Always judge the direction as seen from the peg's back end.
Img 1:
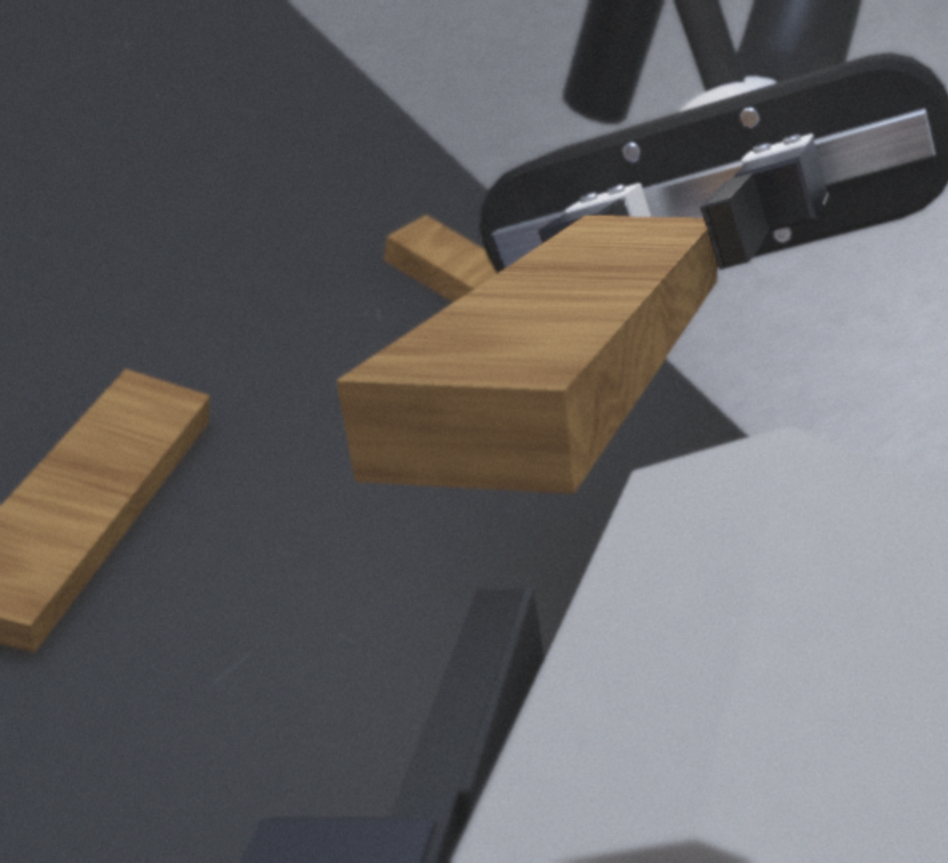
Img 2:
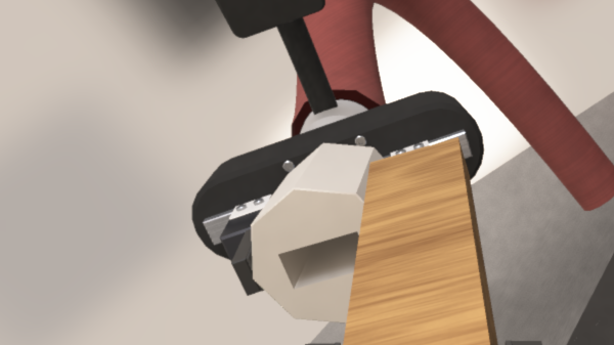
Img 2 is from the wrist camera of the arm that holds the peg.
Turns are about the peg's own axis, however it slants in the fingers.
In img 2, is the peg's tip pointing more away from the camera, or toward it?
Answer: away

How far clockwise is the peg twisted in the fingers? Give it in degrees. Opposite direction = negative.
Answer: -16

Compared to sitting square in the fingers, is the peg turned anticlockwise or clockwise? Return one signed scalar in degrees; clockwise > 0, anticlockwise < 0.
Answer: -16
